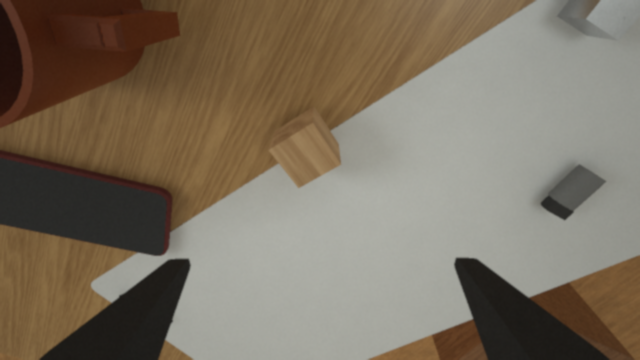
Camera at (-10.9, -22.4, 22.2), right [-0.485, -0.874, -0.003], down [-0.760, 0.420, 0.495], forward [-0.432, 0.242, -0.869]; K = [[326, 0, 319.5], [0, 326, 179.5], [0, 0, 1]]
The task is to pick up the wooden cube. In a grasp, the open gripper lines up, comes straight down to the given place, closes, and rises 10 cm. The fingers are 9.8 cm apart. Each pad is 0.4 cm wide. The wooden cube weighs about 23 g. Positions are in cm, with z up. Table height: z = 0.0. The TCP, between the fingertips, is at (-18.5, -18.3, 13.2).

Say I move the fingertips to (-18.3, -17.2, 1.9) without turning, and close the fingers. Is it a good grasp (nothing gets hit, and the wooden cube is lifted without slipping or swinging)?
Yes.

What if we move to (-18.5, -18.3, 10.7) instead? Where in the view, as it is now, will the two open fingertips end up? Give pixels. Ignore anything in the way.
(210, 220) and (434, 219)

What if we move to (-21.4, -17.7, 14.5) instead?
(216, 341) and (475, 341)

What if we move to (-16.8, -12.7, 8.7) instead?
(114, 217) and (306, 216)

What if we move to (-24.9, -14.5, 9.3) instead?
(236, 309) and (403, 308)
